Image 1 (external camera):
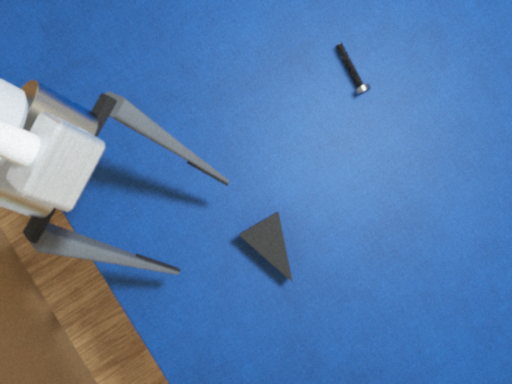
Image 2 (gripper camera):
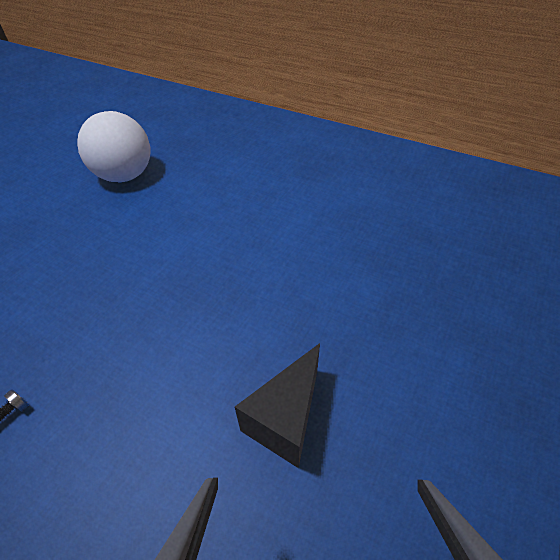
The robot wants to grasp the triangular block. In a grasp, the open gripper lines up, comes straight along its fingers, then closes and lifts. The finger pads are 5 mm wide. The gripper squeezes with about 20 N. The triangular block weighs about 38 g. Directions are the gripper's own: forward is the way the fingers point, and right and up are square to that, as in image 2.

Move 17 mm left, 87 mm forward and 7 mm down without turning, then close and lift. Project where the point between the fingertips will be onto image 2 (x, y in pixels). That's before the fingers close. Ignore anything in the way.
(278, 412)

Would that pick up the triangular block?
Yes.

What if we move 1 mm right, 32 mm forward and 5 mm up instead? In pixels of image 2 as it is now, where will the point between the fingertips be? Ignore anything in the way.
(315, 433)

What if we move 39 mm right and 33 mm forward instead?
(397, 444)

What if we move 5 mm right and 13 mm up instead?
(329, 451)

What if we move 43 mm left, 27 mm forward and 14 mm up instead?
(216, 417)

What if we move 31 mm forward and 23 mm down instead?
(312, 493)

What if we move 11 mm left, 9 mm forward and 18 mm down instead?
(288, 514)

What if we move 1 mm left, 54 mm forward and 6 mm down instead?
(307, 436)
